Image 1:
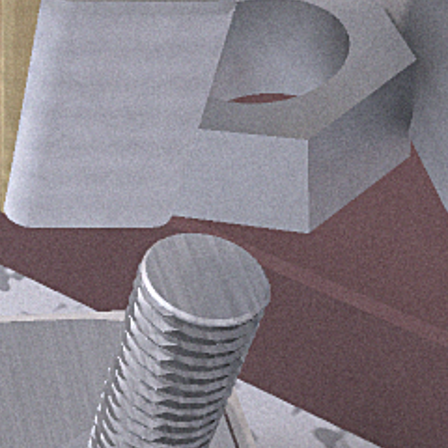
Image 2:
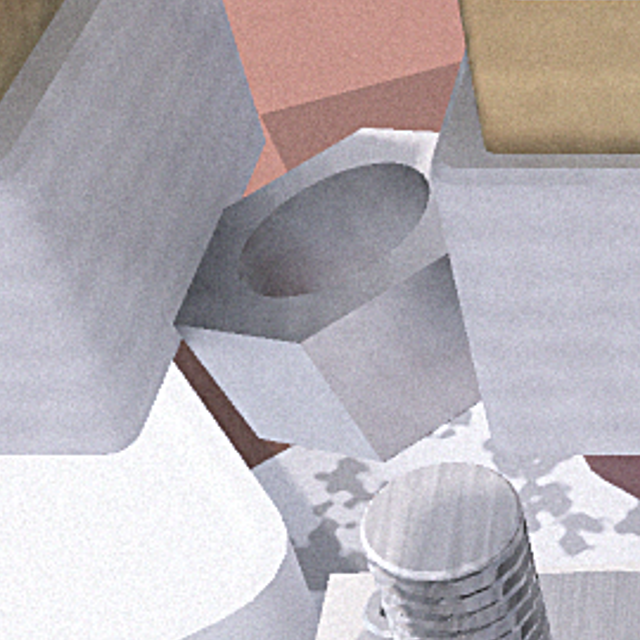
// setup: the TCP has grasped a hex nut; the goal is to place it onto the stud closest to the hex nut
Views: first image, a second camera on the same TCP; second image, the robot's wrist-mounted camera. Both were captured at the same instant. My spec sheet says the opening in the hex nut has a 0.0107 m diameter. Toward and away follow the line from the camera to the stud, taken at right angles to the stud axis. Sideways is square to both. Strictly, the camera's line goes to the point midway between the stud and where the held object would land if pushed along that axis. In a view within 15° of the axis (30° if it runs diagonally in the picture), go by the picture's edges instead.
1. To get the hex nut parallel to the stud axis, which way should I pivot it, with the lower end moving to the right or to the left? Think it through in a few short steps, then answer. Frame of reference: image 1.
Lower end at (263, 144)
10 mm back along its center line: (259, 30)
If it were straight, that would be at (305, 26)
The difference has a component of 41.9 px to the left
At about 16.39 px/mm, that's 41.9 / 16.39 = 2.6 mm
Its tail end leans asin(2.6 / 10) = 15° that way, so its lower end points to the right
Answer: Left

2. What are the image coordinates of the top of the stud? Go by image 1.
(205, 275)

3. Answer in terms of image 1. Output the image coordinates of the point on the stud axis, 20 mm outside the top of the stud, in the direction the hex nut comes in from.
(277, 67)

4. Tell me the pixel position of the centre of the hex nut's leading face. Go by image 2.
(411, 349)

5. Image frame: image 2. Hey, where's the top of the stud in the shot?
(440, 515)

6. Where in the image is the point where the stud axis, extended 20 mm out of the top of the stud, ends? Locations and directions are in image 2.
(369, 251)

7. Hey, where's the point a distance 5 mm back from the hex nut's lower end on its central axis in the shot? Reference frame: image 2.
(366, 279)

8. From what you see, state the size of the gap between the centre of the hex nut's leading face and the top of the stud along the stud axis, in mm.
13.3 mm

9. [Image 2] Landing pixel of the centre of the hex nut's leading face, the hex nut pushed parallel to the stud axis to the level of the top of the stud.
(455, 515)

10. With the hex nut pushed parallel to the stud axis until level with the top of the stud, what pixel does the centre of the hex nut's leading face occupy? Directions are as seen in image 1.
(217, 275)

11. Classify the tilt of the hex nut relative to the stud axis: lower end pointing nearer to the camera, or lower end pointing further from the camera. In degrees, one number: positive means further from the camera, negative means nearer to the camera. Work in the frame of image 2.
-6

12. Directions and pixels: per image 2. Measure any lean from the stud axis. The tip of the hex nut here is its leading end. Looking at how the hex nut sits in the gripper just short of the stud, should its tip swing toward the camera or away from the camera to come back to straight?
Its tip should swing 6° away from the camera.

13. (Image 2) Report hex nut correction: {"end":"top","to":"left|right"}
{"end":"top","to":"right"}

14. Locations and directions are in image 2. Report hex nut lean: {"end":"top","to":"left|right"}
{"end":"top","to":"left"}
